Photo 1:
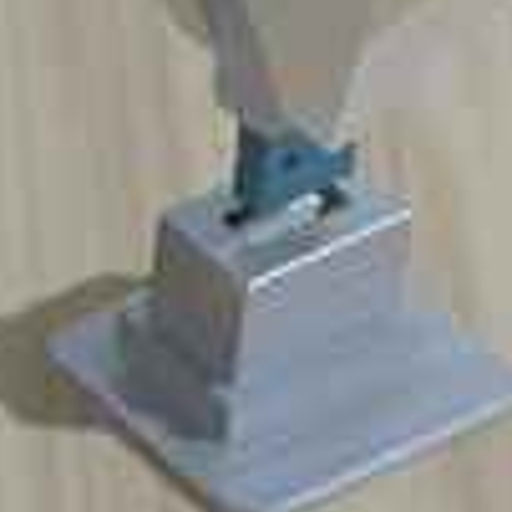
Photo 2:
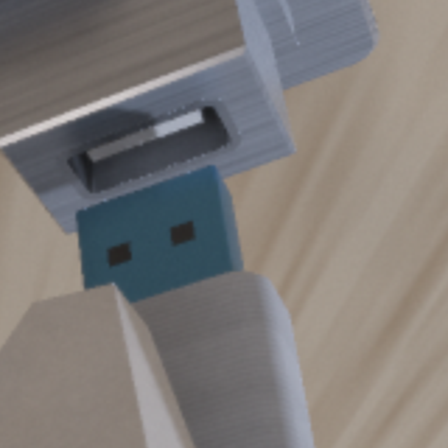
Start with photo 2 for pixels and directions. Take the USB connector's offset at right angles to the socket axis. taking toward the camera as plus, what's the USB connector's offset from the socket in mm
-1.3 mm
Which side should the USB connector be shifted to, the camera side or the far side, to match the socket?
The camera side, 1.3 mm.
